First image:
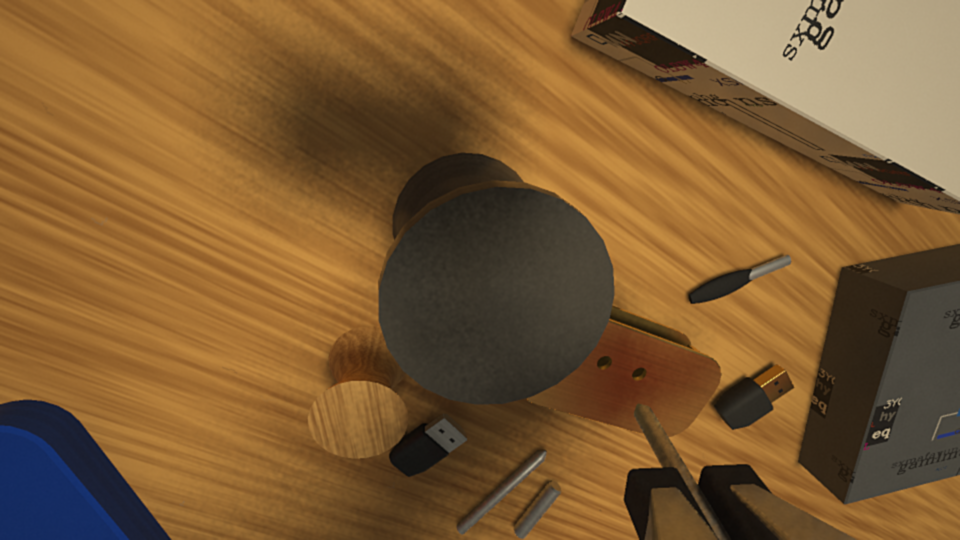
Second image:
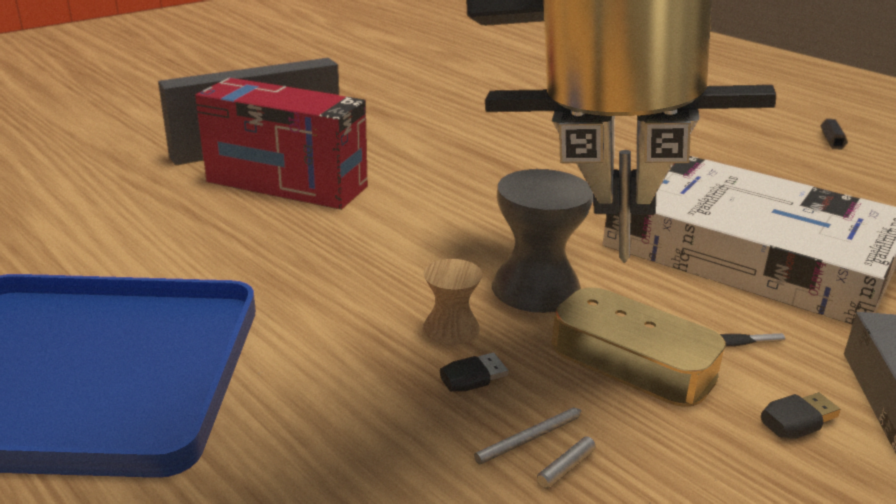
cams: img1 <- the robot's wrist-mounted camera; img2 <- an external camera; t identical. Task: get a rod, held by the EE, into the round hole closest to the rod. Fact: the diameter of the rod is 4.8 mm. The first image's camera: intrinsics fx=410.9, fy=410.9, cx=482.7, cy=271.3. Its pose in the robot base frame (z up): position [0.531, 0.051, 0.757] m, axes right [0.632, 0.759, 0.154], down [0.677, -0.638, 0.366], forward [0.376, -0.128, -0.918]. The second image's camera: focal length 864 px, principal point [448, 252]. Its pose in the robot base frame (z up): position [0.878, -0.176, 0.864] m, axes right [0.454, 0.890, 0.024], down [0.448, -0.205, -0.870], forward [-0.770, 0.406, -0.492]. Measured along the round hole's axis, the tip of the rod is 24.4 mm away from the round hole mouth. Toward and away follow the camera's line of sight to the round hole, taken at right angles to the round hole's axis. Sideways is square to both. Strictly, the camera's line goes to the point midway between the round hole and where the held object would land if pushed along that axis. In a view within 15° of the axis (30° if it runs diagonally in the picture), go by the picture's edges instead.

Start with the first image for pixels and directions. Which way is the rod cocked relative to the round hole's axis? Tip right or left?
Right

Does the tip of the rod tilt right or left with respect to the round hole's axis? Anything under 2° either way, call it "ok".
Right

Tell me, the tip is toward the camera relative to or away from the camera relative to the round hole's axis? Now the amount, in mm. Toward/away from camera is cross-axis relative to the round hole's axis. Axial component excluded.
Toward, 3 mm

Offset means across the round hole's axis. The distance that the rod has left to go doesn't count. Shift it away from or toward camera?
Away
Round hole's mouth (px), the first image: [604, 362]
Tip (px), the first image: [638, 405]
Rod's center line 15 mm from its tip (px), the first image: [663, 448]
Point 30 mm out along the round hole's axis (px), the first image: [653, 428]
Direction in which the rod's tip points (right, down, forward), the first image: [-0.04, -0.37, 0.93]
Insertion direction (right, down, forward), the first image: [-0.15, -0.37, 0.92]
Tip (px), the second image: [624, 262]
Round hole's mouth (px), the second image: [620, 313]
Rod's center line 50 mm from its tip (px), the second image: [625, 156]
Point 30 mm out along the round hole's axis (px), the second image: [629, 255]
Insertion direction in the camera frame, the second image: [-0.02, 0.87, 0.49]
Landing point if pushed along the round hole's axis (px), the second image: [617, 309]
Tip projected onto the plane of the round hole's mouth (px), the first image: [600, 355]
